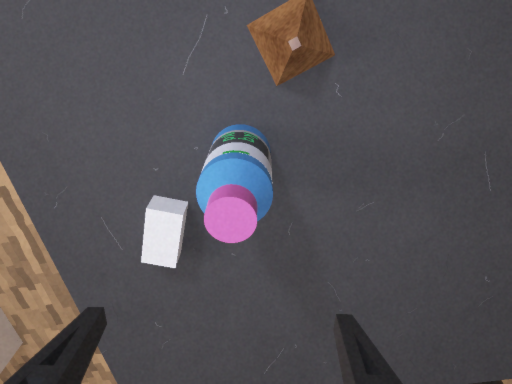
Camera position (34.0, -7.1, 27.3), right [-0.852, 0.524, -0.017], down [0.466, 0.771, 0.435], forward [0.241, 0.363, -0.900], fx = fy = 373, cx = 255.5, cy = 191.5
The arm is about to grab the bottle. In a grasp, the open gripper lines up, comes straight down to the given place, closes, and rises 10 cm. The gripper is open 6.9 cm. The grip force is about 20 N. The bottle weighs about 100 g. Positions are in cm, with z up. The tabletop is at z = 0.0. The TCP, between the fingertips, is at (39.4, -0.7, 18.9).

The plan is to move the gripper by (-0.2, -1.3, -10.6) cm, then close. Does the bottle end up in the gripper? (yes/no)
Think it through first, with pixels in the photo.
Open fingertips: (167, 155) and (294, 159)
Their height above the table: 8.3 cm
Way in: clear.
Between the pads: nothing. They close 0.8 cm to the side of it.
Answer: no
